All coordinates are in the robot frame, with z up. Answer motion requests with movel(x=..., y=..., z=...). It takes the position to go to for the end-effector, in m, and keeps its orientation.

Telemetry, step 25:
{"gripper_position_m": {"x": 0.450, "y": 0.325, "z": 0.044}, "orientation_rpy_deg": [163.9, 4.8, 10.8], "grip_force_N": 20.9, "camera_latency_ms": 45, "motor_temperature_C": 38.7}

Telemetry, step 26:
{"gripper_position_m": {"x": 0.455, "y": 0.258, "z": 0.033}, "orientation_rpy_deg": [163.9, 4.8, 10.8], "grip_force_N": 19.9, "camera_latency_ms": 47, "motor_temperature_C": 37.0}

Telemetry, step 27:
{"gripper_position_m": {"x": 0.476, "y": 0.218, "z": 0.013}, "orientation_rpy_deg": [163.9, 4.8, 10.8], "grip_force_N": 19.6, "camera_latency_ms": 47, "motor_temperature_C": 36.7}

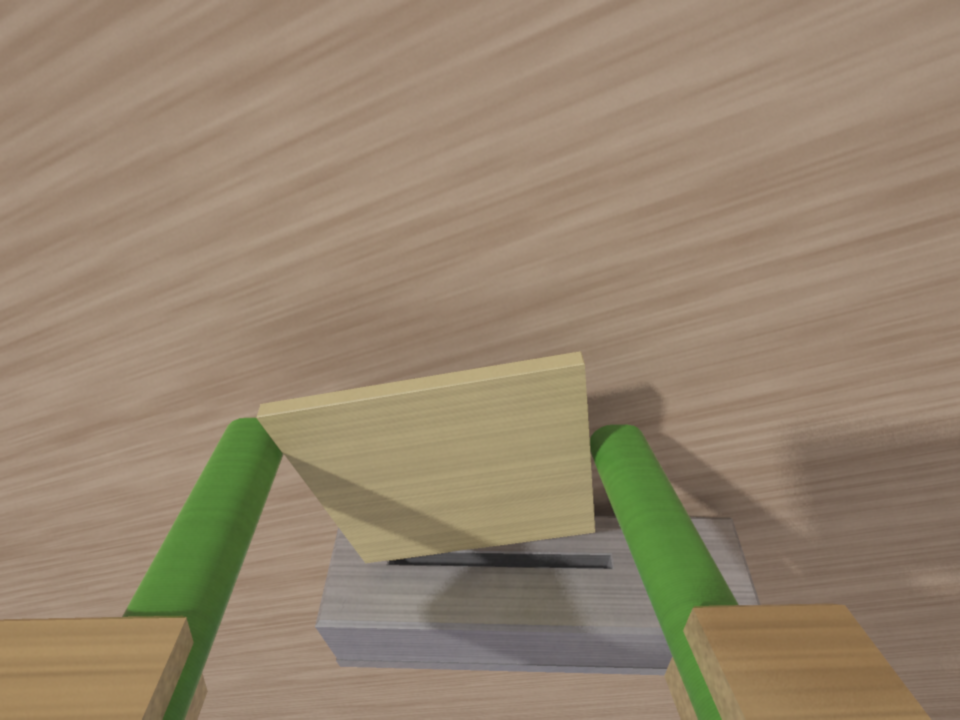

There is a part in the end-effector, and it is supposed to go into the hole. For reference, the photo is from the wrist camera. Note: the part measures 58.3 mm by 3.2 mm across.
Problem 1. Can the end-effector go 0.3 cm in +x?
movel(x=0.479, y=0.218, z=0.013)
